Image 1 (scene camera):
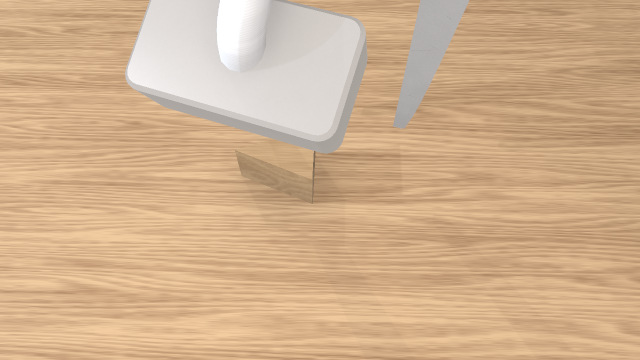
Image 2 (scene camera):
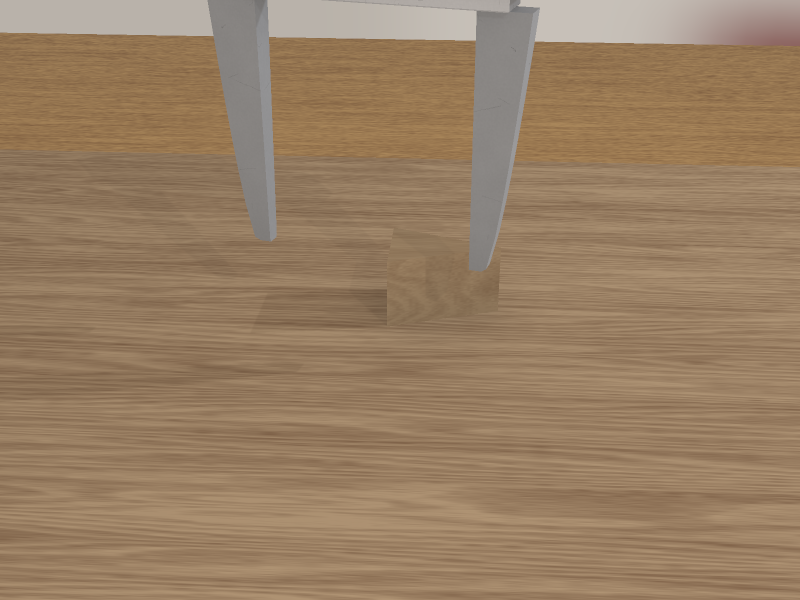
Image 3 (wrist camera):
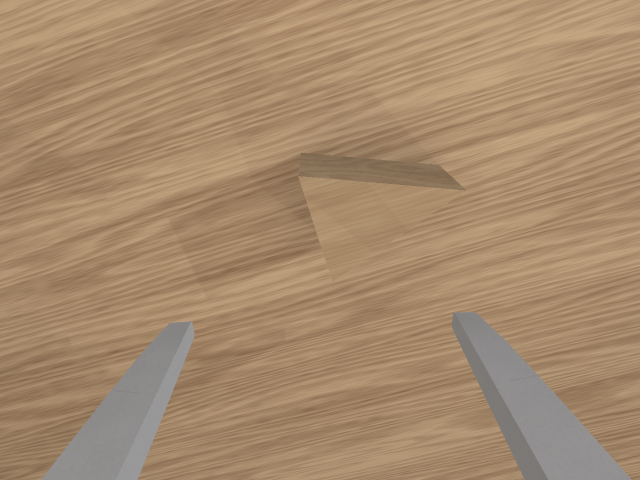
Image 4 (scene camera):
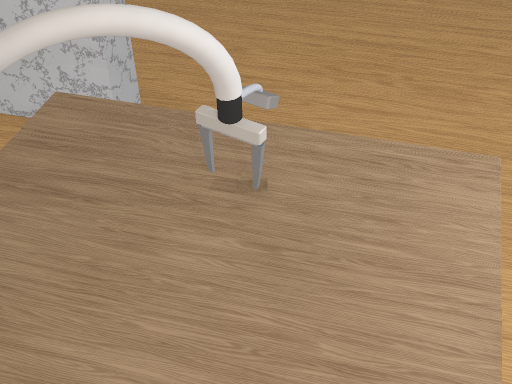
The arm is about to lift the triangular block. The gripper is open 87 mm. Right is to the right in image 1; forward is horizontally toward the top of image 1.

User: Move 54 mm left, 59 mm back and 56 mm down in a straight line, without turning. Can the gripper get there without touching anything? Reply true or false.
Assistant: false
